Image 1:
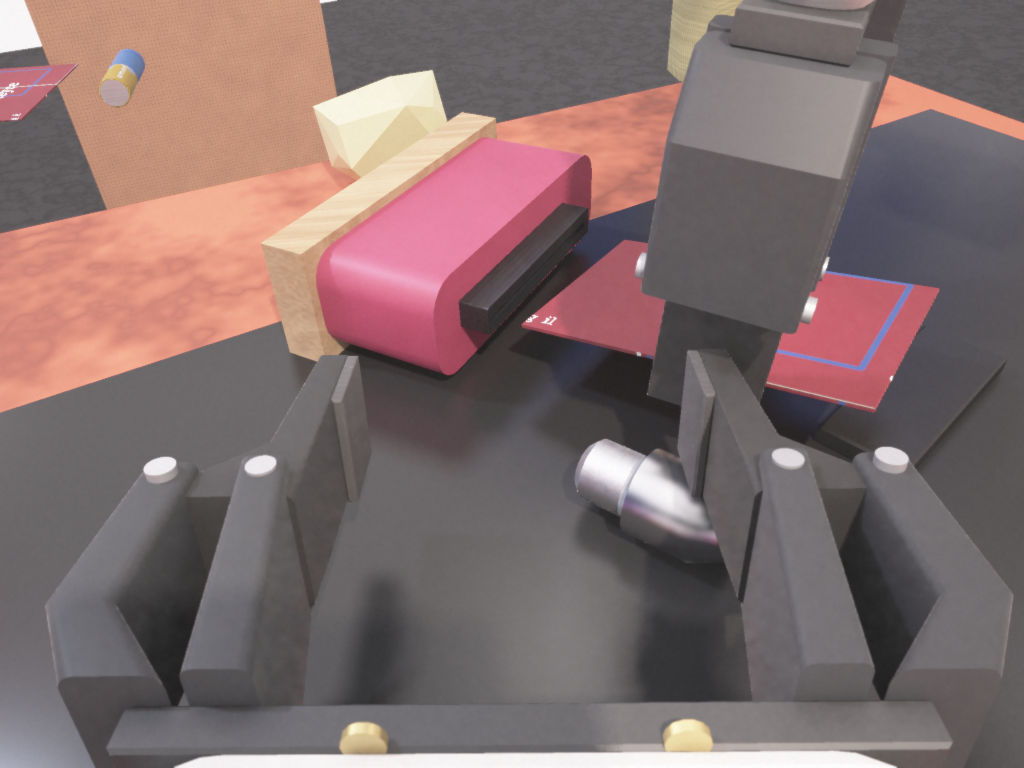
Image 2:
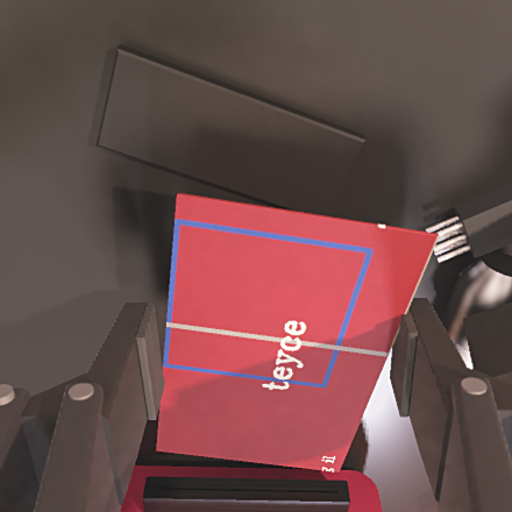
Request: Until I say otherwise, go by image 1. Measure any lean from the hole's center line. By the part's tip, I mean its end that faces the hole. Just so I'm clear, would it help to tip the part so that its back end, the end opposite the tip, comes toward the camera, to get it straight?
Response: No
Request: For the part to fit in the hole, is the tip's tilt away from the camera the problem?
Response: Yes
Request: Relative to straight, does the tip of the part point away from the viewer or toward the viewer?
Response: away
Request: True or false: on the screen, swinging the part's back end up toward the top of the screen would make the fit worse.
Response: True
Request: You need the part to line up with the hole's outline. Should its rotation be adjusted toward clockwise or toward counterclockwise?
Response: It should be adjusted toward counterclockwise.
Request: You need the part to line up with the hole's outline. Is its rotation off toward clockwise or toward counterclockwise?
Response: It's off toward clockwise.
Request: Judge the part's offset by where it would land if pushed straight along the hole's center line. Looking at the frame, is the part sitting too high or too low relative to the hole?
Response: Too low
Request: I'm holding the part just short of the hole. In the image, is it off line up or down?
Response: down
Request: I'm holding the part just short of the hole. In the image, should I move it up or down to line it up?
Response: up
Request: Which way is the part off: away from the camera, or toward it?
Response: away
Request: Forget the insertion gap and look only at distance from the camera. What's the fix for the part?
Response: Move it toward the camera.
